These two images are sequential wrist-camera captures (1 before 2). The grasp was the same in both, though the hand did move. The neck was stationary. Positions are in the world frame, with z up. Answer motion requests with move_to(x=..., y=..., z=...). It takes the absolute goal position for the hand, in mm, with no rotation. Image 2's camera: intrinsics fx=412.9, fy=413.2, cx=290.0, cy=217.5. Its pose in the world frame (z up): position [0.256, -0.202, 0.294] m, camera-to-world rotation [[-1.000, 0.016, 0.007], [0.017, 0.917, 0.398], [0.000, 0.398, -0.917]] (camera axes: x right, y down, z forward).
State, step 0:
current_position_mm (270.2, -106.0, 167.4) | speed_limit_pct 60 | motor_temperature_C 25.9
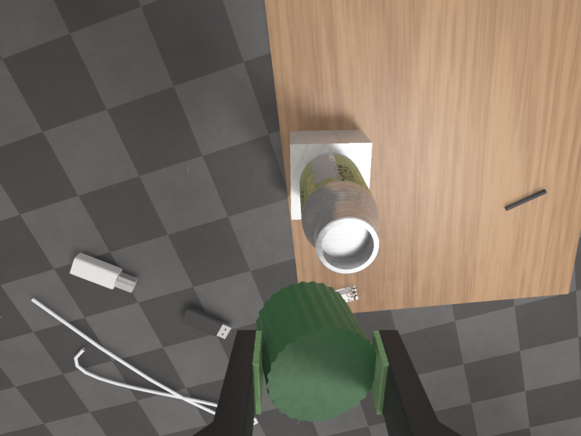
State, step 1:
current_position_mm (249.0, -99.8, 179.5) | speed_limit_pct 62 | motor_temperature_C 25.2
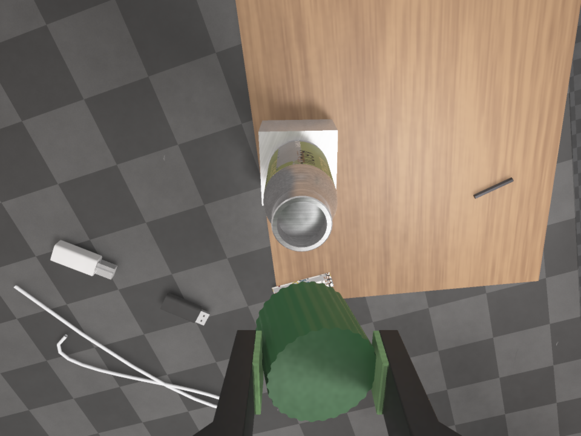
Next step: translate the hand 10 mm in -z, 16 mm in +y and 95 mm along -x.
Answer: move_to(x=154.0, y=-83.8, z=169.5)
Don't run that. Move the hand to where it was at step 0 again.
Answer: move_to(x=270.2, y=-106.0, z=167.4)
